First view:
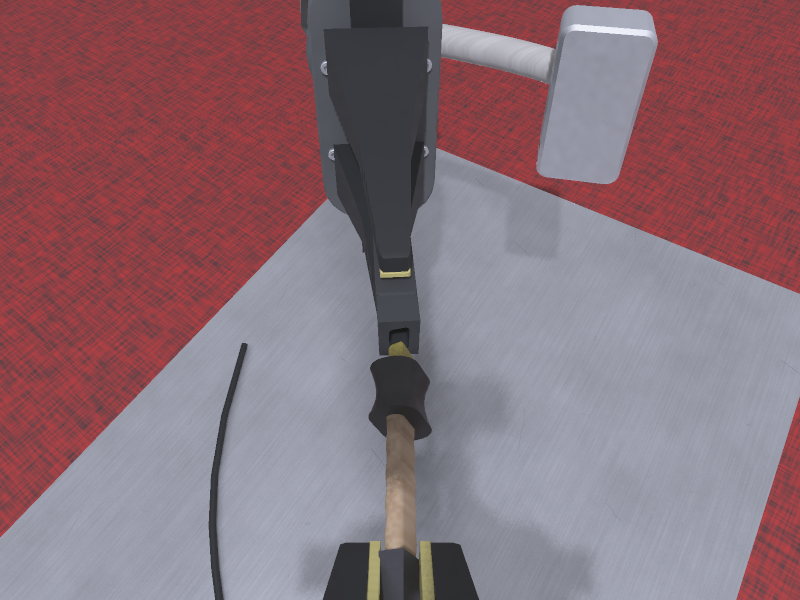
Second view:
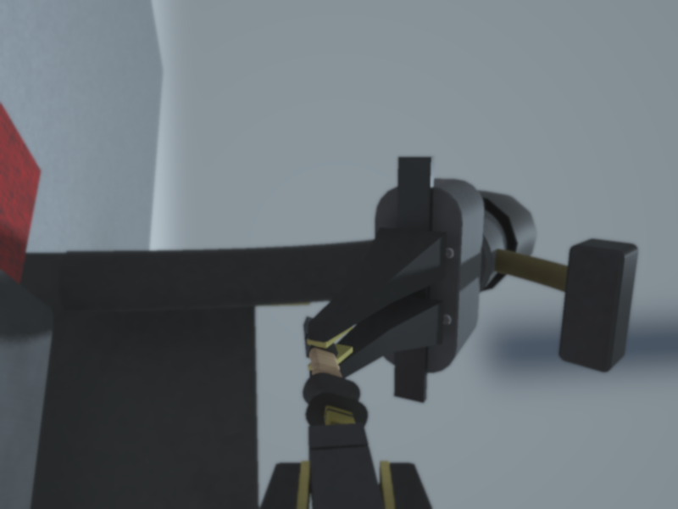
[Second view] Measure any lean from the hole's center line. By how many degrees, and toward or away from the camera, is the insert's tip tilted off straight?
4 degrees, toward the camera.

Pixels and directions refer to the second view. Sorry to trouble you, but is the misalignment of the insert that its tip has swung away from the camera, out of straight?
No

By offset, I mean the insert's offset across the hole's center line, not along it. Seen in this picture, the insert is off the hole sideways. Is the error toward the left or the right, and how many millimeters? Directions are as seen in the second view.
Toward the right, 1.6 mm

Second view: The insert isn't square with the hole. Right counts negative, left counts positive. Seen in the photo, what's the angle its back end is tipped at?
2°

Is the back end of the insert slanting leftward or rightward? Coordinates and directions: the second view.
It slants leftward.

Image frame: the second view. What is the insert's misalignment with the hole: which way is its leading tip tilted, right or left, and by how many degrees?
Right, 2 degrees
